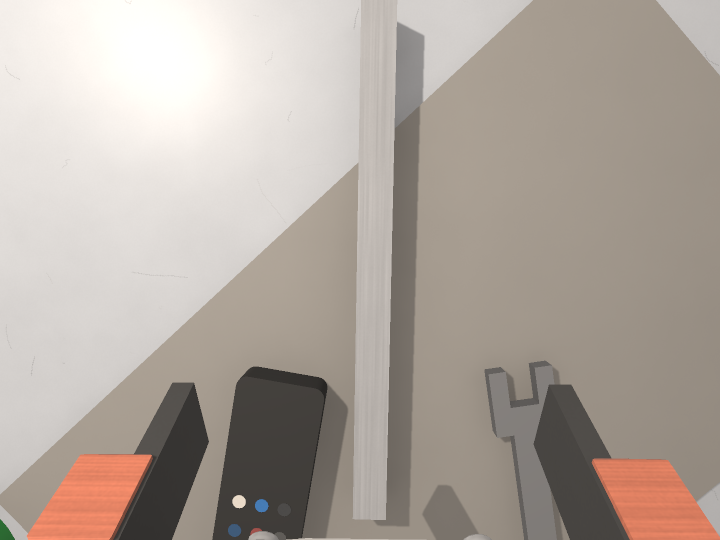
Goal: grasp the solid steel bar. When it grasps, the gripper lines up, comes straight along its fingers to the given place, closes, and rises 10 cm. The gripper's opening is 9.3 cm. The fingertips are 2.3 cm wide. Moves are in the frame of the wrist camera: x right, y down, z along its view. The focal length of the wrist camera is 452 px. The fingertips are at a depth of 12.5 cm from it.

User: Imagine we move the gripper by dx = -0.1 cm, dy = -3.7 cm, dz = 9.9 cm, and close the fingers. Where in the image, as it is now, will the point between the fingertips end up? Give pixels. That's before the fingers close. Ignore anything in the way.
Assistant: (364, 274)

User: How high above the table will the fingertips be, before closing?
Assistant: 2.1 cm

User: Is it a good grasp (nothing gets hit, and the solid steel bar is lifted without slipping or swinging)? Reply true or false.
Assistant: true

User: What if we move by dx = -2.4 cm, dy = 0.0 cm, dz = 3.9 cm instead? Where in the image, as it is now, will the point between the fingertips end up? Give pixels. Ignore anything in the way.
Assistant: (300, 378)

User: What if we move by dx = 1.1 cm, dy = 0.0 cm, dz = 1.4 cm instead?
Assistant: (404, 397)

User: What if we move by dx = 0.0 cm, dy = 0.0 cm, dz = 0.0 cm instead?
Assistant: (369, 412)

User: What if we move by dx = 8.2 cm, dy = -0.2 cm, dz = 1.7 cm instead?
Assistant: (628, 389)
